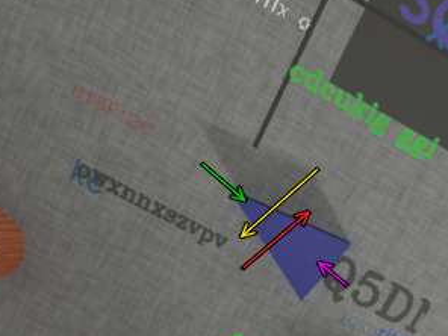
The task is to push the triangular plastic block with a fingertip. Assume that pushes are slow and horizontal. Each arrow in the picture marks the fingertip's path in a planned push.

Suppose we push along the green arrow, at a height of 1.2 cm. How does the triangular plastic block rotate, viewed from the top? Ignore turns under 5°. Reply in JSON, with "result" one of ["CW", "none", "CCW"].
{"result": "none"}
